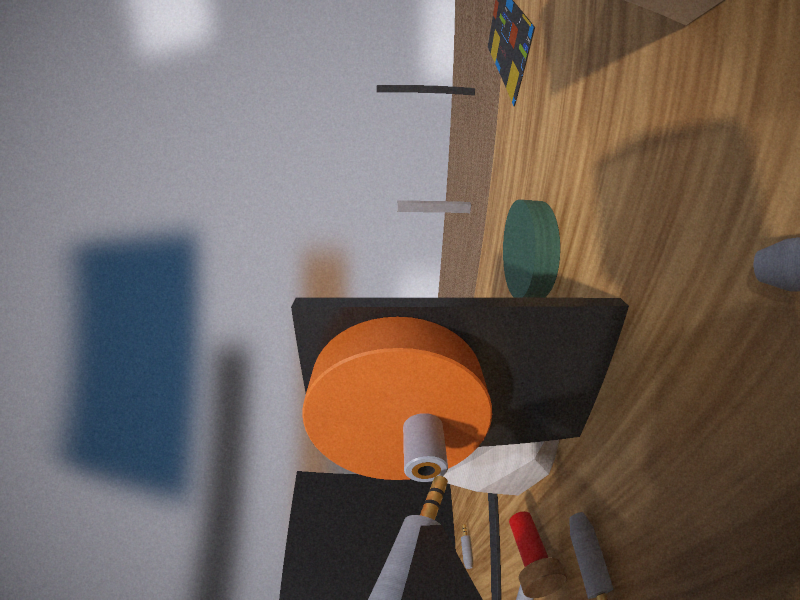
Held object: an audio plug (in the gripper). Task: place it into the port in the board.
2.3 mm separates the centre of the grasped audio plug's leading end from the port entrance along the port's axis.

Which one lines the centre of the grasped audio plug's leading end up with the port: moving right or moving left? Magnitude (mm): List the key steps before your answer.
Tip at x=441, y=478, port at x=426, y=470
Gap along the axis ≈ 2.3 mm
Pushed straight in, it lands at x=440, y=471
Its miss has a component of 14.2 px right
Scale that way ≈ 4.11 px/mm
Offset = 14.2 / 4.11 = 3.5 mm
So: 3.5 mm left
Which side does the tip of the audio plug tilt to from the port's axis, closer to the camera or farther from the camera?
farther
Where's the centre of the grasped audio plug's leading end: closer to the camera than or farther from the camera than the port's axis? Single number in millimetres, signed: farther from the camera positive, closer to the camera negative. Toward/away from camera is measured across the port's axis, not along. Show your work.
Tip at x=441, y=478, port at x=426, y=470
Gap along the axis ≈ 2.3 mm
Pushed straight in, it lands at x=440, y=471
Its miss has a component of 1.9 px farther from the camera
Scale that way ≈ 2.32 px/mm
Offset = 1.9 / 2.32 = 0.8 mm
So: 0.8
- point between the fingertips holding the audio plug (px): x=428, y=540
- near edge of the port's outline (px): x=425, y=465
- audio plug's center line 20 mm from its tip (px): x=415, y=548
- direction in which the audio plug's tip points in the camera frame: [0.35, -0.42, 0.84]
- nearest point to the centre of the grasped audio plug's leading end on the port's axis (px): x=426, y=478
